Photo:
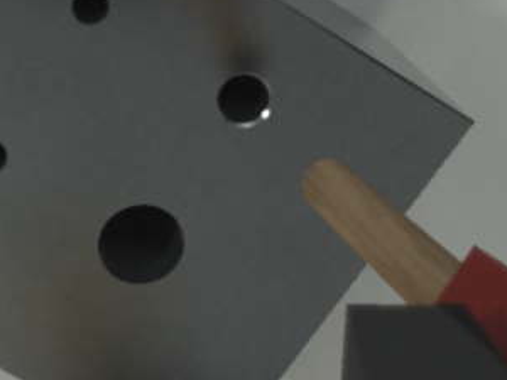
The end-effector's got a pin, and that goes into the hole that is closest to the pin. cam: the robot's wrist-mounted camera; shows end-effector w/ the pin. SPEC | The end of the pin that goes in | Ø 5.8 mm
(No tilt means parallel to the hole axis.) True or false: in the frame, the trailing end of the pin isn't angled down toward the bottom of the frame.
True
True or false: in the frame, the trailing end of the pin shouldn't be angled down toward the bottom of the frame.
False
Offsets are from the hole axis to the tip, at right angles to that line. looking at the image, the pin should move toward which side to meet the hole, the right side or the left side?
the left side
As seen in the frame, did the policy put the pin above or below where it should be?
Below
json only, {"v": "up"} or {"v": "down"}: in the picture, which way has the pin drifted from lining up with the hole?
{"v": "down"}
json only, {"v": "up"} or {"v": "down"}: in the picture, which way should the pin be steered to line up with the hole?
{"v": "up"}
